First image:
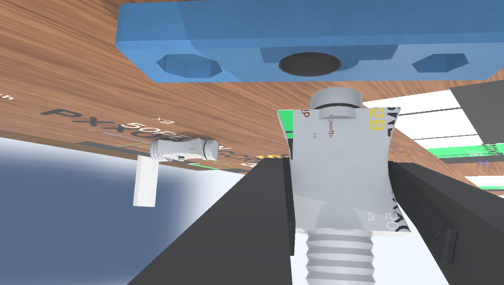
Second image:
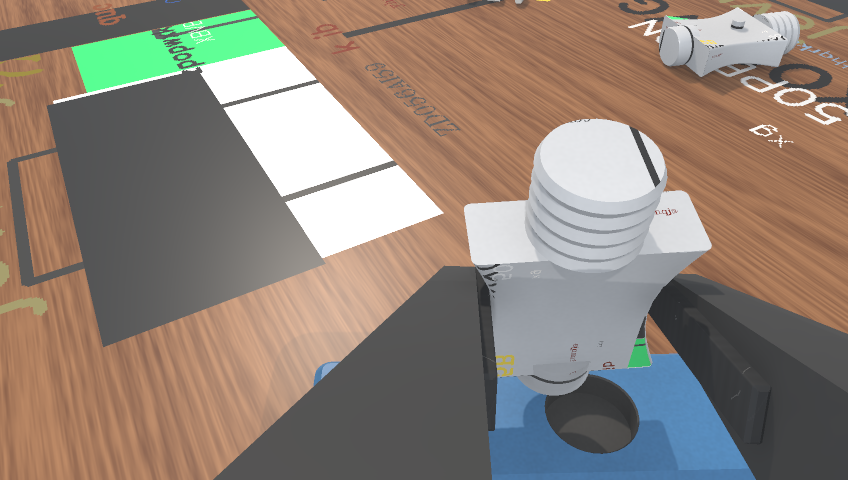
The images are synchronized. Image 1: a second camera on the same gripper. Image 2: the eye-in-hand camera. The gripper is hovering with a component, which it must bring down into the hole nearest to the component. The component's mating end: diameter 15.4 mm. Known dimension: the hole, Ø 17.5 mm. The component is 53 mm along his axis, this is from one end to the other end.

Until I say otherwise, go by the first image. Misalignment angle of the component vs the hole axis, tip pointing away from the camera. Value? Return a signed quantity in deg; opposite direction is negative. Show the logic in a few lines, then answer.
If it were straight, the component would be seen about 72° from end-on
It's seen about 64° from end-on
Its rear end leans 72 - 64 = 8° nearer to the camera, so its tip points further from the camera
So: +8
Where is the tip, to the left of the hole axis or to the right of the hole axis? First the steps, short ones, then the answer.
Tip at (336, 98), hole at (309, 65)
Gap along the axis ≈ 8.0 mm
Pushed straight in, it lands at (336, 73)
Its miss has a component of 26.7 px to the right
Scale that way ≈ 3.4 px/mm
Offset = 26.7 / 3.4 = 7.9 mm
So: Right
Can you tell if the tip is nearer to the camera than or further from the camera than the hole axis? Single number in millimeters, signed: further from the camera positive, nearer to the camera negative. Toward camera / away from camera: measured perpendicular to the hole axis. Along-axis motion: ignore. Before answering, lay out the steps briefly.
The first image: tip at (336, 98), hole at (309, 65)
The second image: tip at (549, 361), hole at (591, 411)
Let g be the gap along the axis, d the offset away from the first image's camera, and s the offset to the right in the first image
s ≈ 7.9 mm
In the first image it looks 9.8 mm out along the axis: 0.92 g + 0.38 d - 0.01 s = 9.8
In the second image it looks 6.6 mm out along the axis: 0.59 g + 0.72 d - 0.37 s = 6.6
Solving: g = 8.0 mm, d = 6.7 mm
So: +6.7
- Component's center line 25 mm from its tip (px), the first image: (337, 178)
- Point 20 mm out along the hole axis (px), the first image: (308, 131)
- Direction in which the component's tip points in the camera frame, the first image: [0.05, -0.94, 0.33]
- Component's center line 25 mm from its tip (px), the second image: (568, 285)
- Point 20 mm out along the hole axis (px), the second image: (609, 346)
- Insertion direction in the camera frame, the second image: [0.02, 0.75, 0.66]
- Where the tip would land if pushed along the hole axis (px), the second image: (544, 385)
